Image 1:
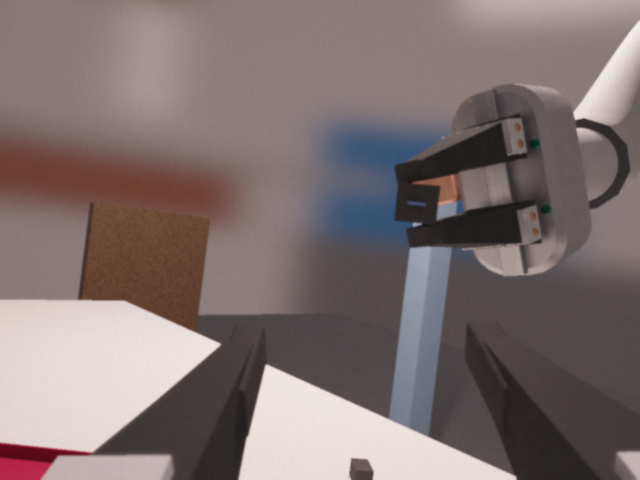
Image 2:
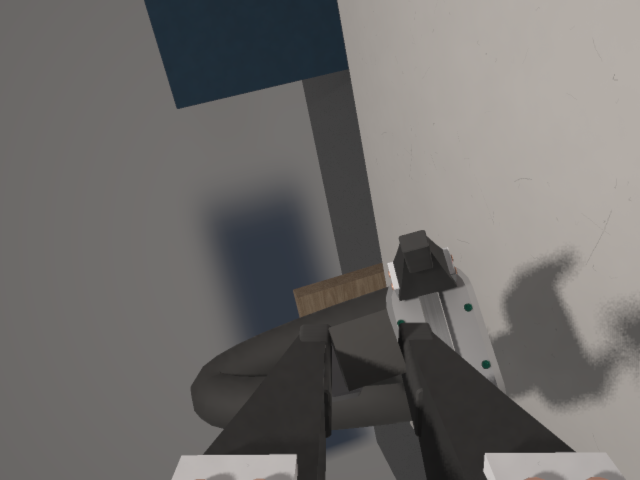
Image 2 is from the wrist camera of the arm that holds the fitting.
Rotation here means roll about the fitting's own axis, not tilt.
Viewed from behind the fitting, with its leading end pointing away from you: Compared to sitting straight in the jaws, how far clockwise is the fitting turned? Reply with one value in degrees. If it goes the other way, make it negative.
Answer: -17

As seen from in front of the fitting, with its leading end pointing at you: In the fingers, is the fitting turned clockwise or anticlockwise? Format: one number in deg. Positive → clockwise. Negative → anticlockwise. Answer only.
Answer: 17

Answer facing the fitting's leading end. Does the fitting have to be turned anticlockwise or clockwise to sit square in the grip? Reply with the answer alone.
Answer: anticlockwise

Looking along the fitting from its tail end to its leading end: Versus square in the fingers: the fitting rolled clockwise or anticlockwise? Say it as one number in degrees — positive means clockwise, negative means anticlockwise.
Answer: -17
